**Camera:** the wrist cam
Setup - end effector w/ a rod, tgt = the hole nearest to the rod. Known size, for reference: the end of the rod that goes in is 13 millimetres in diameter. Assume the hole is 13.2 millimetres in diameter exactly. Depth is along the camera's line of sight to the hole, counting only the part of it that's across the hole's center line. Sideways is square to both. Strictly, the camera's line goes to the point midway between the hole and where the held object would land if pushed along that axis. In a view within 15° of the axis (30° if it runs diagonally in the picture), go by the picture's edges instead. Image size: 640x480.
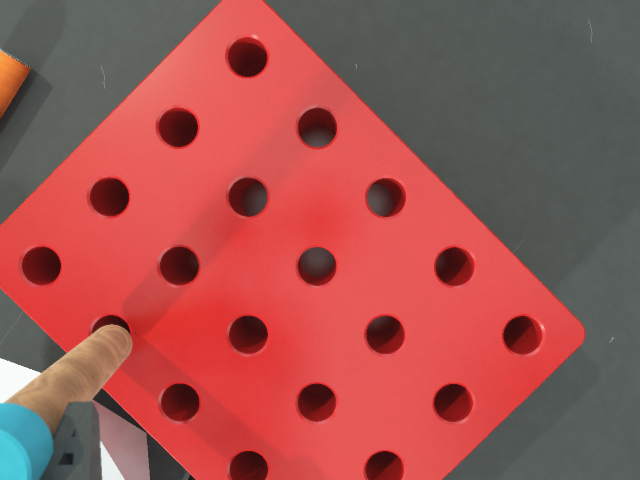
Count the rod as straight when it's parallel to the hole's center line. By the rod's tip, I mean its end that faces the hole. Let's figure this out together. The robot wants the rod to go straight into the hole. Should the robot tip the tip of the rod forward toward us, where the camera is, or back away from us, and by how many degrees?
Forward toward us, 7 degrees.
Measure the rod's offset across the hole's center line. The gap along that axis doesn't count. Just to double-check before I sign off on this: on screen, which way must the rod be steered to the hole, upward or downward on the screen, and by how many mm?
Upward, 3.0 mm
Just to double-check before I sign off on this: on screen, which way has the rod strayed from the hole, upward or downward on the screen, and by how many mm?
Downward, 3.0 mm
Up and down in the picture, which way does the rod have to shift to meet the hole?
Up
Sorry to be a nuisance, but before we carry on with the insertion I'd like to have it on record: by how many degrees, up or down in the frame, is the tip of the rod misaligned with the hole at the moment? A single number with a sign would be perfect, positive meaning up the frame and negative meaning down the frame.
+5°
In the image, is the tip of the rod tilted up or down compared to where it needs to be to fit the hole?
up
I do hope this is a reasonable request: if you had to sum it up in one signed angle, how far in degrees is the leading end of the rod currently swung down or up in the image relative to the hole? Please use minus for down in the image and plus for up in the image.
+5°
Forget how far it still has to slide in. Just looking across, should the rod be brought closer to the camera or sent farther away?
farther away
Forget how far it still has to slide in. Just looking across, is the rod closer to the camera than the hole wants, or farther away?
closer
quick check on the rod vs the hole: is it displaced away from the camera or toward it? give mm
toward the camera, 1.6 mm
